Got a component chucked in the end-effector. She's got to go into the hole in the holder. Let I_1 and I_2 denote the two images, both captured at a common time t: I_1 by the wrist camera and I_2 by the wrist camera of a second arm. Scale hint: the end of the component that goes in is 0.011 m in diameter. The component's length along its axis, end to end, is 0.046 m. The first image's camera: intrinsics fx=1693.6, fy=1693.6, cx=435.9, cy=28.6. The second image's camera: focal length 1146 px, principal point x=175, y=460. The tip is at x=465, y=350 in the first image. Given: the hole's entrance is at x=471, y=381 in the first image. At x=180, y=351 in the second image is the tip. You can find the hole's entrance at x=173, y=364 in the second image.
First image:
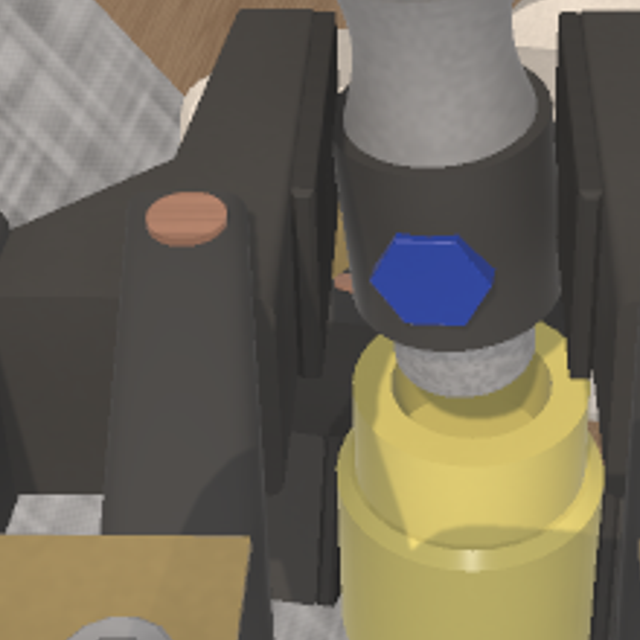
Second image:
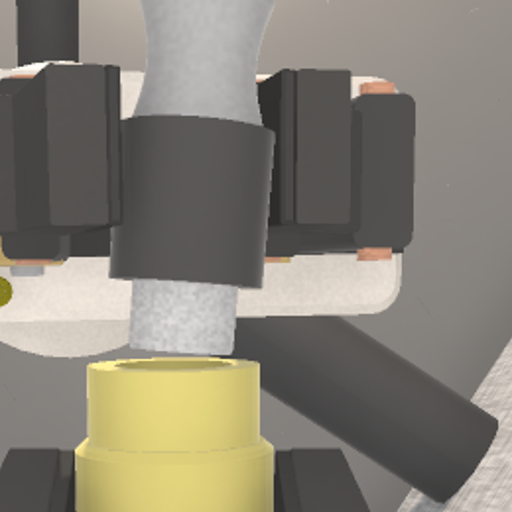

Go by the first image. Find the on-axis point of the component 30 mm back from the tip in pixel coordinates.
x=430, y=22
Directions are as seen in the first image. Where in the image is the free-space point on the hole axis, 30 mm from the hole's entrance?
x=476, y=49
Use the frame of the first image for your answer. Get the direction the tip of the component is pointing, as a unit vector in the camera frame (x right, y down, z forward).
[0.09, 0.85, 0.51]
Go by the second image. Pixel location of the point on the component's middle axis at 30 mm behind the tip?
x=202, y=56
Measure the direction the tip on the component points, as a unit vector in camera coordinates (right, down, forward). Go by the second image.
[-0.07, 0.99, 0.13]
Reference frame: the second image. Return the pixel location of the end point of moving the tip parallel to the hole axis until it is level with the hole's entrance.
x=180, y=365
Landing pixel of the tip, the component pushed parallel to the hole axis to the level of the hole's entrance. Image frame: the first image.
x=465, y=365
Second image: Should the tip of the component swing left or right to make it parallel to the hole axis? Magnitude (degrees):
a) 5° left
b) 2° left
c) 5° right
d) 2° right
c
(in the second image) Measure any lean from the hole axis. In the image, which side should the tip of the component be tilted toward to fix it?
Right
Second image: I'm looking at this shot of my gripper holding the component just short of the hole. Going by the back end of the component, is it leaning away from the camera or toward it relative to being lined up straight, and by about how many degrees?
Away from the camera, 2°
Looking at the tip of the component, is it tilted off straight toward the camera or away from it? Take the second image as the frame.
Toward
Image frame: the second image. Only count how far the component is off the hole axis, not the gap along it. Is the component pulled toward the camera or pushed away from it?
pulled
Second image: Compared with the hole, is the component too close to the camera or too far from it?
Too close
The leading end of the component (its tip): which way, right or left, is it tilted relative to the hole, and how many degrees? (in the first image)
Right, 5°
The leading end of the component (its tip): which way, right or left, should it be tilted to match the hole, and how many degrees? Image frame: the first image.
Left, 5°
